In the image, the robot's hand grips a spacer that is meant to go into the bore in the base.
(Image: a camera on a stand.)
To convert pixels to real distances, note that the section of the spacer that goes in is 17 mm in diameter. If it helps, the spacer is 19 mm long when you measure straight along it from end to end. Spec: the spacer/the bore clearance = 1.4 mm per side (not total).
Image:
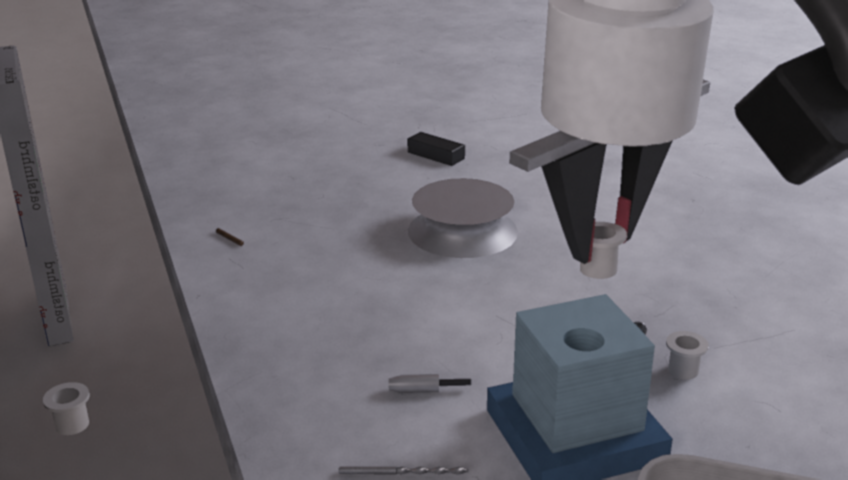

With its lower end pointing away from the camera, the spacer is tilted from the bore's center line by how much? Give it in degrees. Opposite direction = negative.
-2
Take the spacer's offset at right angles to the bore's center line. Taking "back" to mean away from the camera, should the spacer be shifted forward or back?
back
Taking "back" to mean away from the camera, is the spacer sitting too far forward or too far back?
too far forward
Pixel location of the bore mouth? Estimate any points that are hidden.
[583, 339]
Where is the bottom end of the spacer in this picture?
[598, 269]
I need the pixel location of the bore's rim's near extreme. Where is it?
[582, 351]
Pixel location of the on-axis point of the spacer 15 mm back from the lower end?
[600, 240]
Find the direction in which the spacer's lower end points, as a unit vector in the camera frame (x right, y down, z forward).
[0.03, 0.89, 0.45]
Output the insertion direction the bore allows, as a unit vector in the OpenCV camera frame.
[0.01, 0.87, 0.49]
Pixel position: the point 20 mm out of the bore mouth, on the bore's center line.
[586, 304]
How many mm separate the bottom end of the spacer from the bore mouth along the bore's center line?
40.2 mm
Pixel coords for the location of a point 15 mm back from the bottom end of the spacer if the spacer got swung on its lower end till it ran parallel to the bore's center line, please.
[601, 241]
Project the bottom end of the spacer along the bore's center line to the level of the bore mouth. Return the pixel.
[592, 342]
